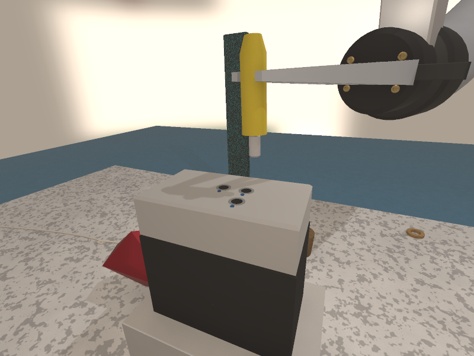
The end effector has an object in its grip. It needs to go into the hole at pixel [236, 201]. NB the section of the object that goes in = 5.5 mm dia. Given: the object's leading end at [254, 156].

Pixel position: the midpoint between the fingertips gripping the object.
[245, 76]
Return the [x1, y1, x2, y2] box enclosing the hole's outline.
[230, 198, 242, 204]
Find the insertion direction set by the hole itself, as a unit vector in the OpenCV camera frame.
[0.03, 0.94, 0.35]
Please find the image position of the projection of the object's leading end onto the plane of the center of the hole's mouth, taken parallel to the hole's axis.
[254, 195]
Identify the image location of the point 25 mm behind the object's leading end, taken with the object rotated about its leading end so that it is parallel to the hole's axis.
[255, 103]
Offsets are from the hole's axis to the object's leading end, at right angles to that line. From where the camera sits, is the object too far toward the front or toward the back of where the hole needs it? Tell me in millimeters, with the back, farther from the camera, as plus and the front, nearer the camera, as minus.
+7.0 mm
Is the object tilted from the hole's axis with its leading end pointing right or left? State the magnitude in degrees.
1.0° right
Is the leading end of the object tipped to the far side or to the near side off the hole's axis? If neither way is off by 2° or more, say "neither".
near side
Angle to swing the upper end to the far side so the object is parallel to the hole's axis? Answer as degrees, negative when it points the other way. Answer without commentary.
-3.3
